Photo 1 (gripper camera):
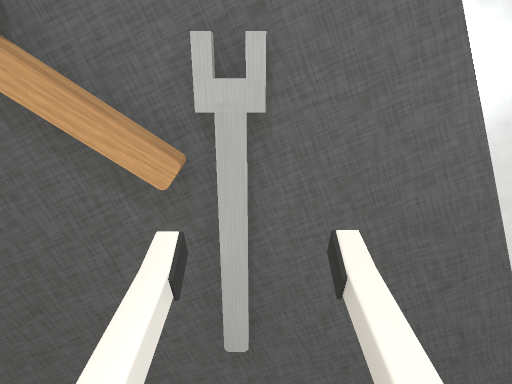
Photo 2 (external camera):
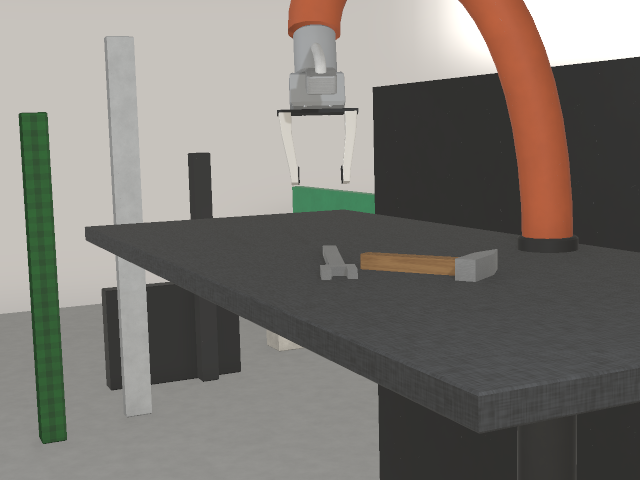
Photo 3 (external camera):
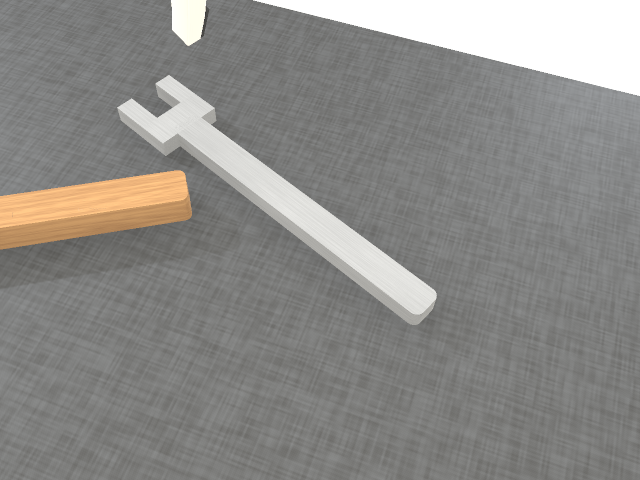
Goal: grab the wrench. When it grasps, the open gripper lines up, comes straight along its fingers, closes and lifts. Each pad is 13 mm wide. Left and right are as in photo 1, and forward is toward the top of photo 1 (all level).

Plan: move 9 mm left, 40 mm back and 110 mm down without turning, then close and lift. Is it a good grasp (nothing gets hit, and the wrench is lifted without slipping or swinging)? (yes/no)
yes

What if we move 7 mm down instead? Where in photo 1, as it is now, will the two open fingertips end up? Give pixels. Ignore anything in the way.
(189, 234) and (325, 233)

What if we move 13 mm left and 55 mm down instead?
(181, 193) and (284, 192)
